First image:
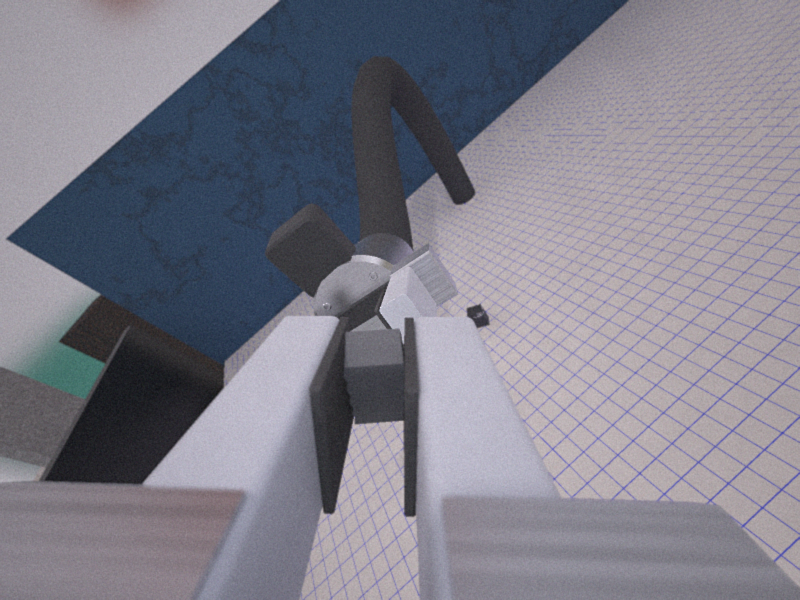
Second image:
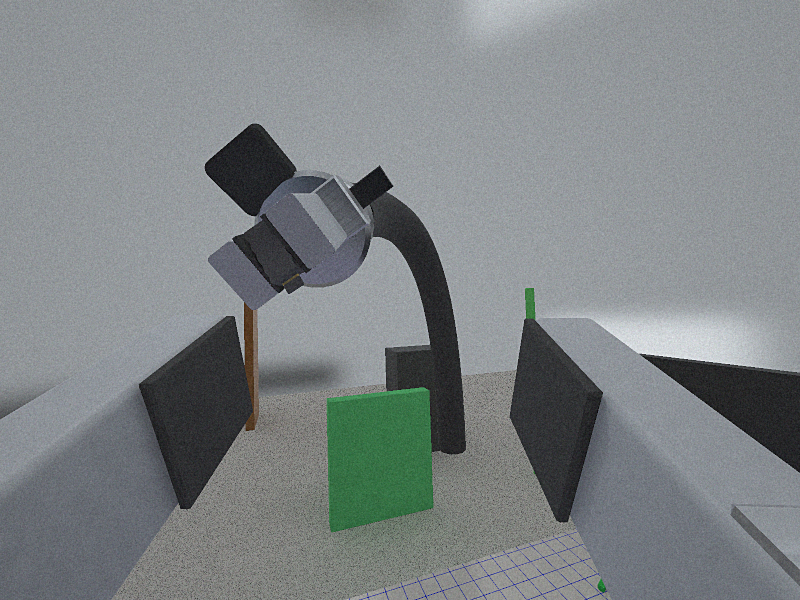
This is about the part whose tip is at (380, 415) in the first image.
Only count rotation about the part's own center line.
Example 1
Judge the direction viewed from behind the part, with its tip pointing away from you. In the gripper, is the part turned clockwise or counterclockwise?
counterclockwise
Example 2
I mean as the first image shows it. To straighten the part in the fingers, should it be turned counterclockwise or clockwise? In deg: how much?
6° clockwise
